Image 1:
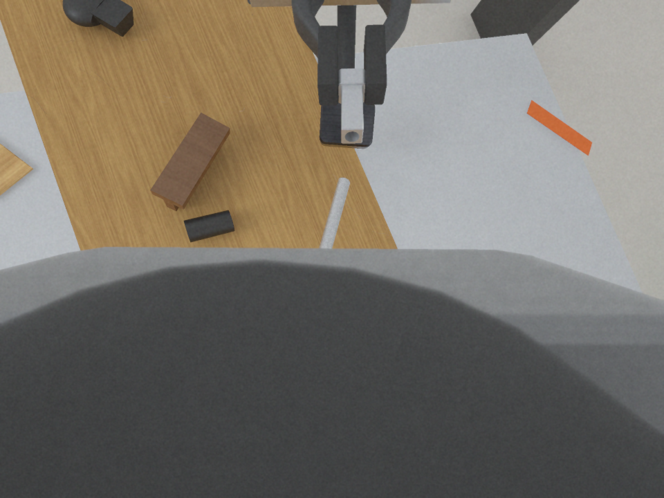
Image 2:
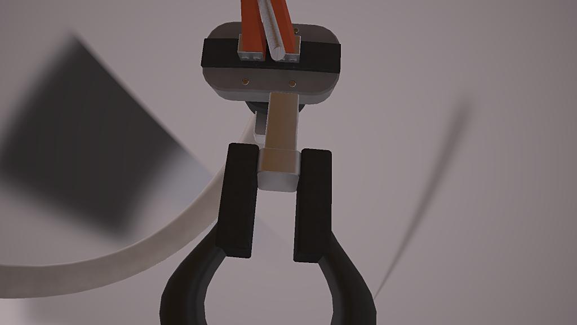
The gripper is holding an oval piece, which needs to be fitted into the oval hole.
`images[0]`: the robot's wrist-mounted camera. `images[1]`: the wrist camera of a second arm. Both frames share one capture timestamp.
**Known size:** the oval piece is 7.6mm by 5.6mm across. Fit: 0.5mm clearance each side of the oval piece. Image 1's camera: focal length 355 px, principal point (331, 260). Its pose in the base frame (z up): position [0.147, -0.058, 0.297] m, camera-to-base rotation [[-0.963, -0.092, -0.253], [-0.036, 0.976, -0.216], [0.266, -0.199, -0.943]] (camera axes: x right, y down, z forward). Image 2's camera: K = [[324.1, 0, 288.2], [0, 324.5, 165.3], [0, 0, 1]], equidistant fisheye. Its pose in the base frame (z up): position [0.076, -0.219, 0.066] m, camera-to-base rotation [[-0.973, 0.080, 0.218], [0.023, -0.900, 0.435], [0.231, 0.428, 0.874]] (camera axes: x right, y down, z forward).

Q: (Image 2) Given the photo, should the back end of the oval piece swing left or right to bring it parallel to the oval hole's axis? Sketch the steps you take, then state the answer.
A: Tip at (278, 53)
30 mm back along its center line: (266, 8)
If it were straight, that would be at (283, 8)
The difference has a component of 17.1 px left
At about 2.26 px/mm, that's 17.1 / 2.26 = 7.6 mm
Its back end leans asin(7.6 / 30) = 15° that way, so its tip points right
Final answer: right
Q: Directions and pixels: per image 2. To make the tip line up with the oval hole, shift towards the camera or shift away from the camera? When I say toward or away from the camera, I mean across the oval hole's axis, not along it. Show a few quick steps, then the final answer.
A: Tip at (278, 53), oval hole at (283, 102)
Gap along the axis ≈ 20.5 mm
Pushed straight in, it lands at (273, 95)
Its miss has a component of 6.6 px towards the camera
Scale that way ≈ 1.74 px/mm
Offset = 6.6 / 1.74 = 3.8 mm
Final answer: away
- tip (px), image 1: (344, 181)
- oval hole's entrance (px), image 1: (352, 136)
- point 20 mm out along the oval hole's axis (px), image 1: (352, 176)
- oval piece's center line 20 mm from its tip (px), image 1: (333, 220)
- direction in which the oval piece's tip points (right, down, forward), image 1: [0.26, -0.94, 0.21]
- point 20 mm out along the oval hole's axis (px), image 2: (287, 62)
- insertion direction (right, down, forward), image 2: [-0.06, 0.90, -0.44]
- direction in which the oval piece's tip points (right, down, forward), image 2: [0.20, 0.88, -0.42]
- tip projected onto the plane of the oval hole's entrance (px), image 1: (344, 141)
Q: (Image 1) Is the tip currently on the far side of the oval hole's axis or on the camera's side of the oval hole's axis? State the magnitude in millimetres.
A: 3.8 mm to the far side
